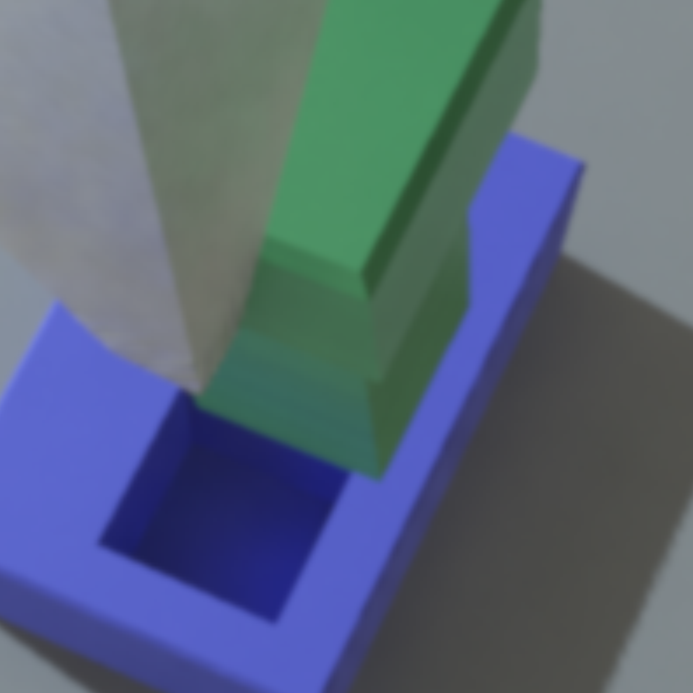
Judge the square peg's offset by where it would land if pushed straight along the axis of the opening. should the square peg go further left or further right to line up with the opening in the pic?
further left
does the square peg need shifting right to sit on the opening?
no
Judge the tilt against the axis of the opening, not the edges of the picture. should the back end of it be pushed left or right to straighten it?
right
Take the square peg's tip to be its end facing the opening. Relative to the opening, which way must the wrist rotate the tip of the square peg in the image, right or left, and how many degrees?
Left, 7 degrees
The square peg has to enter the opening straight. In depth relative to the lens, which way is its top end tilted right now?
Toward the lens
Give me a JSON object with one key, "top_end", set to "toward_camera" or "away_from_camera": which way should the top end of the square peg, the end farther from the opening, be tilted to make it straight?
{"top_end": "away_from_camera"}
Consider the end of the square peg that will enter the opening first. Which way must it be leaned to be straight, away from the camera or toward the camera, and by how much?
Toward the camera, 2°
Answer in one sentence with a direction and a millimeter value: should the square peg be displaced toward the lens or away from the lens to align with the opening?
It should be displaced 1.8 mm toward the lens.
